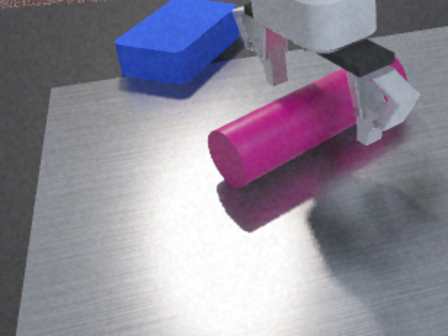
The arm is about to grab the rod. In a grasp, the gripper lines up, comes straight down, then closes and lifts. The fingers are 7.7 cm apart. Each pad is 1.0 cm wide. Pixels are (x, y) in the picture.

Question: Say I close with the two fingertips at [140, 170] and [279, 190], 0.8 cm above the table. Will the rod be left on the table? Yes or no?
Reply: Yes
